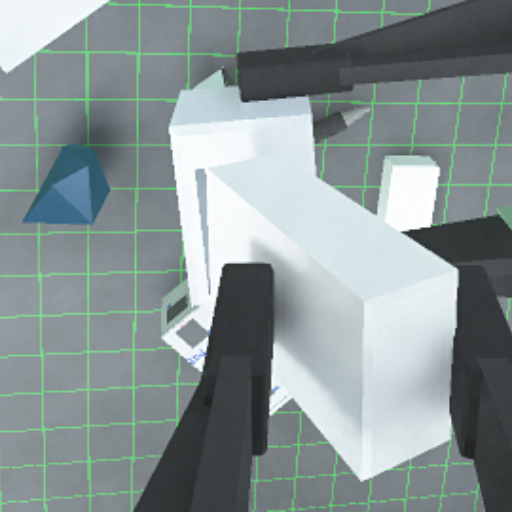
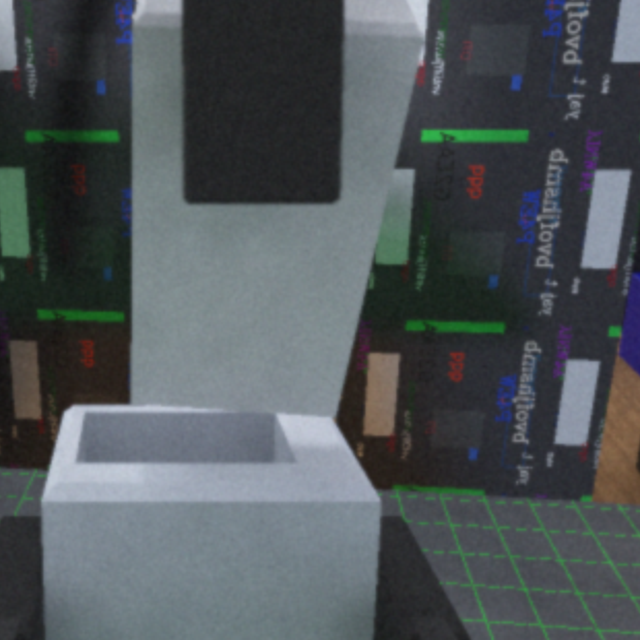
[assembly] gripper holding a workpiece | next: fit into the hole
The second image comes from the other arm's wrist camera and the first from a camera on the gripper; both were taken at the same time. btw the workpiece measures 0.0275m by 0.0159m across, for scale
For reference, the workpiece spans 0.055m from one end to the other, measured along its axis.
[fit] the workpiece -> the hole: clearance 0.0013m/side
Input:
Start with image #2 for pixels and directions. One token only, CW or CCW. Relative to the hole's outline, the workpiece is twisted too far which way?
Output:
CW

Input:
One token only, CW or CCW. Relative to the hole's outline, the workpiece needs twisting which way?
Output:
CCW

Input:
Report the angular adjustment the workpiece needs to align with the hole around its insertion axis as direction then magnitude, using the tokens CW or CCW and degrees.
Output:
CCW 4

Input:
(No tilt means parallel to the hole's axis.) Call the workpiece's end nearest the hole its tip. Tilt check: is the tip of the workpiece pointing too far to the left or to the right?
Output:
left

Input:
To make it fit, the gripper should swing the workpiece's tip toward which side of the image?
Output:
Right

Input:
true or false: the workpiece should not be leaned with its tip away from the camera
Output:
true

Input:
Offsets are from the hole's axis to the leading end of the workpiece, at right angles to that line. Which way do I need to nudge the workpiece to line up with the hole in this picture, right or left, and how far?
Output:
Left, 6.9 mm

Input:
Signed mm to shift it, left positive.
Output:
6.9 mm

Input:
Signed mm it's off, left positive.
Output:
-6.9 mm
